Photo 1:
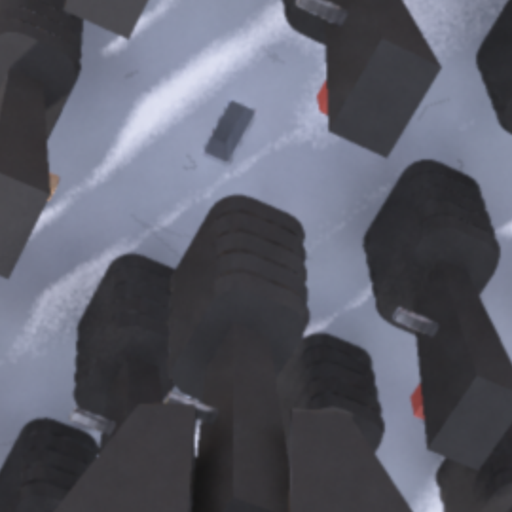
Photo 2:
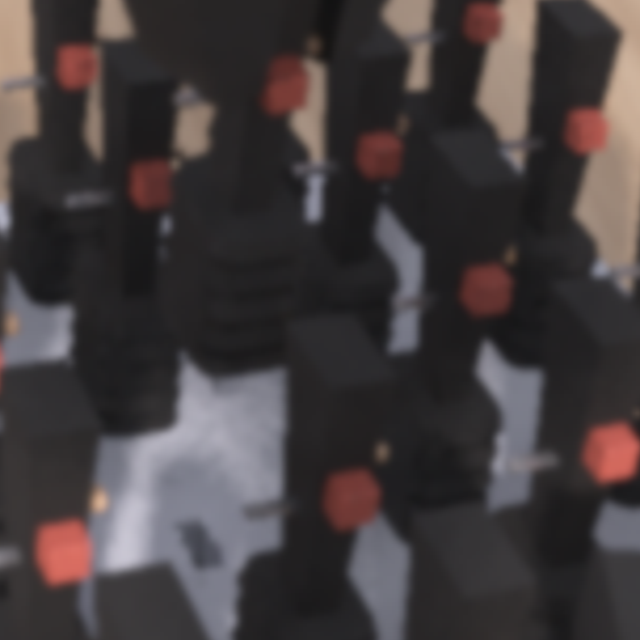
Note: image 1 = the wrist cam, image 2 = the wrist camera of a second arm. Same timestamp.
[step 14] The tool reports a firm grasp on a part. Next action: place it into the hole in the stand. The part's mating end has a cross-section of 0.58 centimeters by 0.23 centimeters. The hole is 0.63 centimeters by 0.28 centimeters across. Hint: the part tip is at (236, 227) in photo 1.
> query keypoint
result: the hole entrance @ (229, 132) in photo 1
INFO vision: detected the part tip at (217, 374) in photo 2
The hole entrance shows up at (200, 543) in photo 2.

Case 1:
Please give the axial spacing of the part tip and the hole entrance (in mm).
19.3 mm
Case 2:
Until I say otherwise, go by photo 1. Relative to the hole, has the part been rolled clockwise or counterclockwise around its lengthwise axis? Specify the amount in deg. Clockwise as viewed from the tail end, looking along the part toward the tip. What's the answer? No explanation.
0°
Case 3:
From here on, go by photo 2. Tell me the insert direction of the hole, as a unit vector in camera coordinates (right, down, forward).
[-0.02, 0.75, 0.66]
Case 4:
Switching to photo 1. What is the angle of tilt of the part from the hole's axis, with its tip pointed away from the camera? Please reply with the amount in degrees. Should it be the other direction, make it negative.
-4
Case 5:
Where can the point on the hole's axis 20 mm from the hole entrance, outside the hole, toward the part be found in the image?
(238, 227)
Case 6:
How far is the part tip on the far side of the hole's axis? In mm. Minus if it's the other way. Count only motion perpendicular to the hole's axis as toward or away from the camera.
+0.3
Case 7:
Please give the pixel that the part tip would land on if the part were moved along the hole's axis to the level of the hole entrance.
(227, 135)
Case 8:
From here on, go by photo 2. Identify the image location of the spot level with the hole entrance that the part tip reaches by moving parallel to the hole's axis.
(202, 546)
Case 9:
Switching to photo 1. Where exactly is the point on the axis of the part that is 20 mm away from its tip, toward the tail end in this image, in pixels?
(237, 358)
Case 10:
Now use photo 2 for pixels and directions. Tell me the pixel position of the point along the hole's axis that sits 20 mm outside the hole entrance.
(216, 365)
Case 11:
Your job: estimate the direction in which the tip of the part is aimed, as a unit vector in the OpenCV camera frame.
[-0.04, 0.69, 0.72]
